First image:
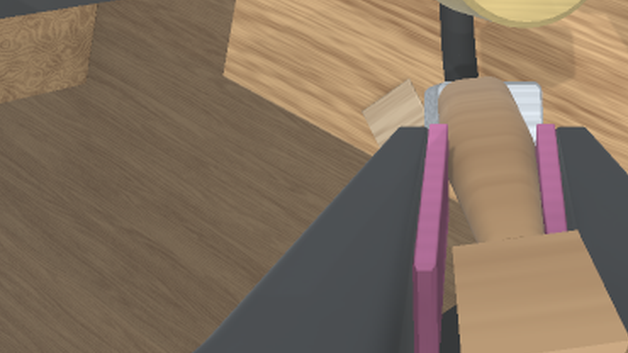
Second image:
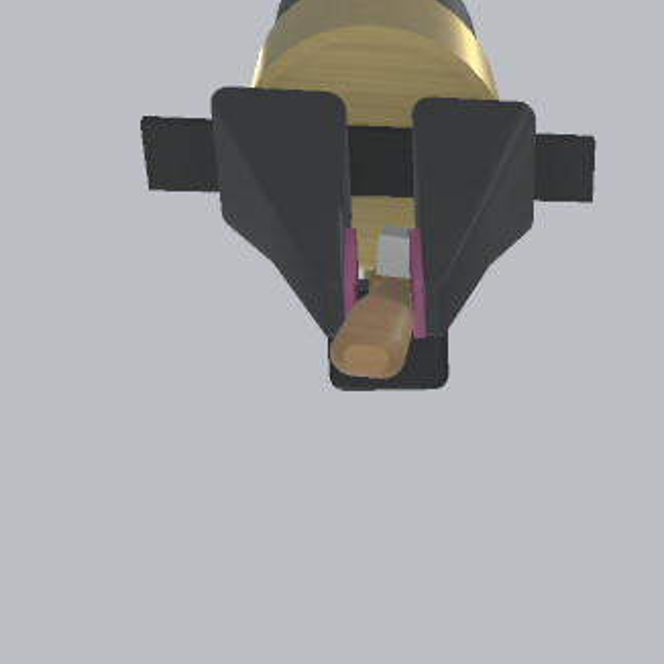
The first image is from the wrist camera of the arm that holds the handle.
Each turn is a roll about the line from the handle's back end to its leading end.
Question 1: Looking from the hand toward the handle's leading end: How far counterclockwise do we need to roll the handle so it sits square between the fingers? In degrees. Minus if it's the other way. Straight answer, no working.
-6.4
